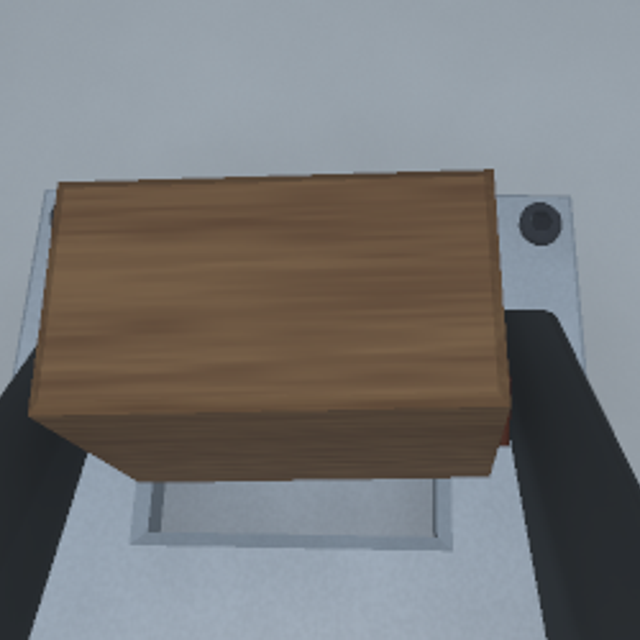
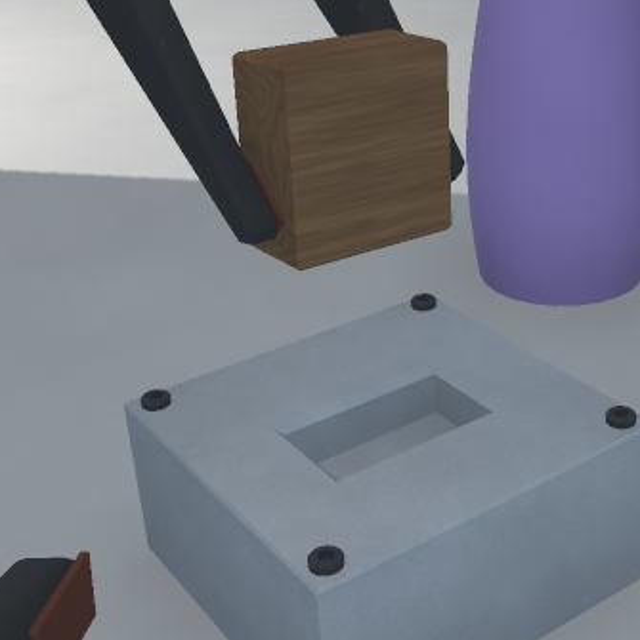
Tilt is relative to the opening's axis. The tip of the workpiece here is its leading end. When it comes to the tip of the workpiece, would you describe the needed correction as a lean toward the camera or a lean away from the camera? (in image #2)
Away

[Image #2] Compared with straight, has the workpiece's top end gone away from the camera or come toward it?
Away

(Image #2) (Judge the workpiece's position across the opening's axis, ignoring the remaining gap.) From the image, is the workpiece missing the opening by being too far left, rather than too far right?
Yes
